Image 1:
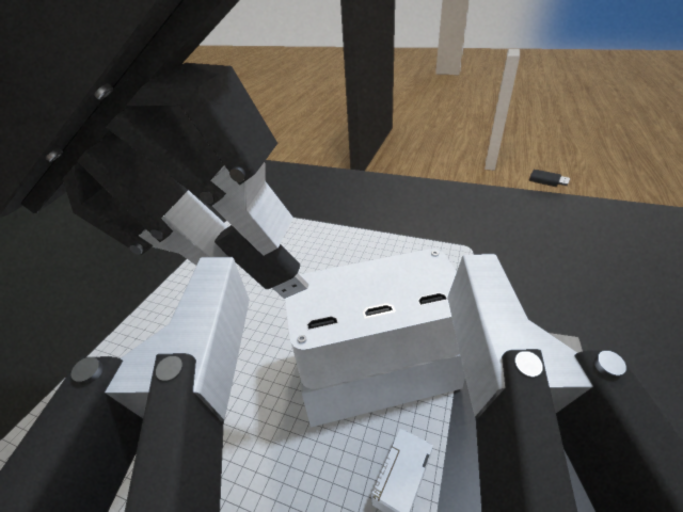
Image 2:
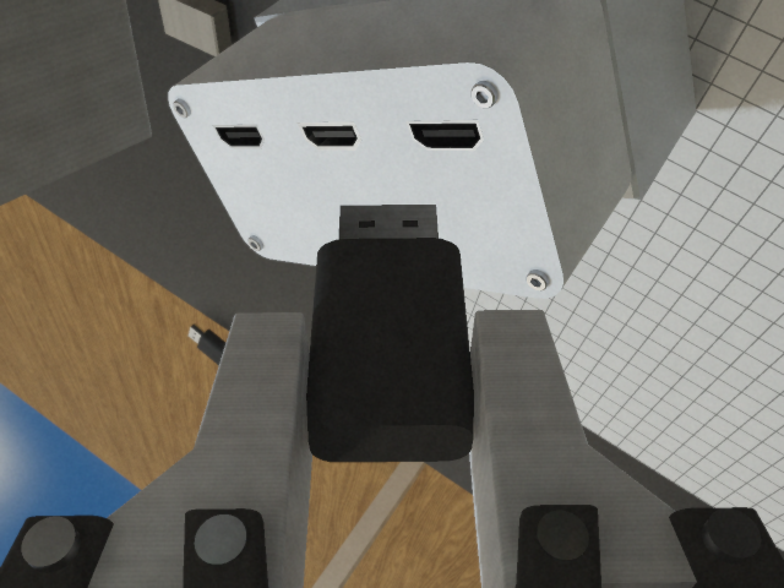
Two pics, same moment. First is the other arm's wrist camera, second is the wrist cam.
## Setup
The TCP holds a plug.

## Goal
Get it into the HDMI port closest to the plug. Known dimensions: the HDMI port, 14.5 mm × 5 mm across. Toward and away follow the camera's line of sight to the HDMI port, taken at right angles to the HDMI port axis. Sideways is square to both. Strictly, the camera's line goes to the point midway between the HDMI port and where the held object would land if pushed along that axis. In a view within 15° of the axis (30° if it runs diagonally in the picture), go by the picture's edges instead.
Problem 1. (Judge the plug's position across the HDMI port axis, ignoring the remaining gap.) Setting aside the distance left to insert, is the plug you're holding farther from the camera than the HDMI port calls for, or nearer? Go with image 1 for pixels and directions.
Nearer
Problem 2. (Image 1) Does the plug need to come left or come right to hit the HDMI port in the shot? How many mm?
Right, 8.5 mm
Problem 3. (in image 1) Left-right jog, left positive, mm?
-8.5 mm
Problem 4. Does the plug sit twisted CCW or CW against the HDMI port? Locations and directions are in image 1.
It sits twisted 23° CW.
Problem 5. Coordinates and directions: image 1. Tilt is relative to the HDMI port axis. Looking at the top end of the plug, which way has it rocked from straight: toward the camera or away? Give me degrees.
Away from the camera, 14°
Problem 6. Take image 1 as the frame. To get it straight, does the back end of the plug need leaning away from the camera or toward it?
Toward the camera
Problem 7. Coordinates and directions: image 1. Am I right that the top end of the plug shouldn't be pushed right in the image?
No
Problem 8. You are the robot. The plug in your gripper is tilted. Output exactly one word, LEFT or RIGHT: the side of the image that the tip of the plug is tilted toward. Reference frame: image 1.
RIGHT
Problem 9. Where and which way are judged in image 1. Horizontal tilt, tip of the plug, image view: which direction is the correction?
Left
